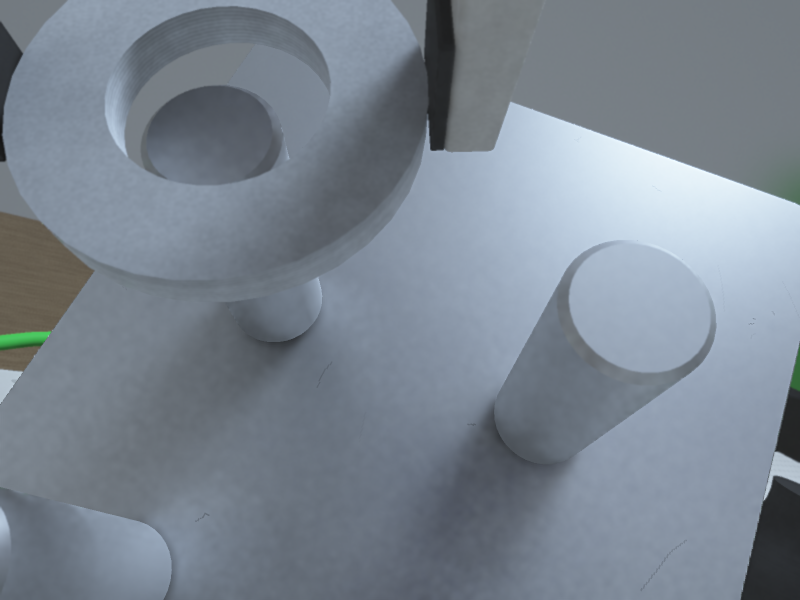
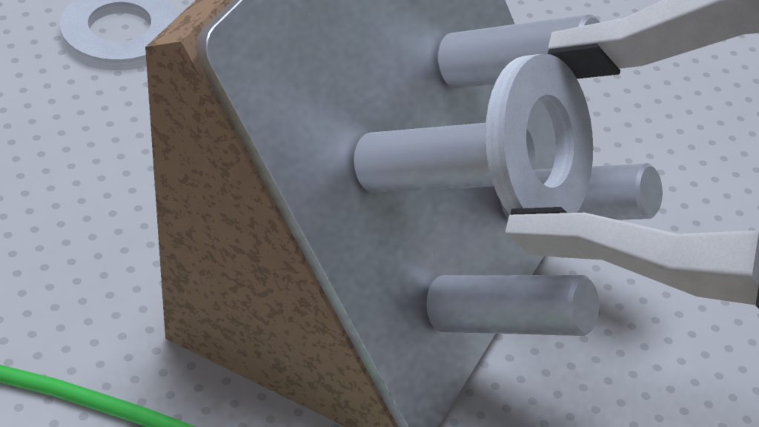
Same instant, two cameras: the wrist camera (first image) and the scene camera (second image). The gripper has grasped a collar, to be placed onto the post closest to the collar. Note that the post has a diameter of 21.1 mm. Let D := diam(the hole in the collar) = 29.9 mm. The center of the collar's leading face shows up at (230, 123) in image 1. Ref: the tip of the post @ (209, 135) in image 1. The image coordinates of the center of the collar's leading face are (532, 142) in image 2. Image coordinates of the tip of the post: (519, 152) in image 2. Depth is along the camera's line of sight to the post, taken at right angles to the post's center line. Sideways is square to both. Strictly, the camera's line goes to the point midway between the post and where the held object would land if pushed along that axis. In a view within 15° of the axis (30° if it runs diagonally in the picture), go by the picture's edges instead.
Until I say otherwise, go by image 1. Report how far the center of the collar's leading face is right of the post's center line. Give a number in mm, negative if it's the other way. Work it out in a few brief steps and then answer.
Leading end at (230, 123), post at (209, 135)
Gap along the axis ≈ 3.4 mm
Pushed straight on, it lands at (235, 138)
Its miss has a component of 23.2 px right
Scale that way ≈ 6.86 px/mm
Offset = 23.2 / 6.86 = 3.4 mm
=> +3.4
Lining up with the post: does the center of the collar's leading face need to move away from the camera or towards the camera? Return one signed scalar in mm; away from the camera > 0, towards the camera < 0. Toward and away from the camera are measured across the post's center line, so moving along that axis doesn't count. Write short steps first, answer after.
Image 1: leading end at (230, 123), post at (209, 135)
Image 2: leading end at (532, 142), post at (519, 152)
Let g be the gap along the axis, d the offset away from image 1's camera, and s the offset to the right in image 1
s ≈ 3.4 mm
In image 1 it looks 0.6 mm out along the axis: 0.65 g + 0.76 d - 0.02 s = 0.6
In image 2 it looks 4.2 mm out along the axis: 0.85 g - 0.52 d + 0.08 s = 4.2
Solving: g = 3.4 mm, d = -2.0 mm
=> +2.0
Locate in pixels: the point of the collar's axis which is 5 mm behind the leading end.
(221, 99)
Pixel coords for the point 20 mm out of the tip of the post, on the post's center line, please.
(166, 29)
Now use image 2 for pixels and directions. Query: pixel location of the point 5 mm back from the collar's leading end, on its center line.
(545, 141)
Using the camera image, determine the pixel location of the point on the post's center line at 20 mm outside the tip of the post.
(573, 148)
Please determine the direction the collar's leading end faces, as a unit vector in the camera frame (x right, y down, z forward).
[-0.79, 0.03, 0.61]
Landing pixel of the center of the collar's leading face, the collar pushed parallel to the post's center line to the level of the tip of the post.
(523, 143)
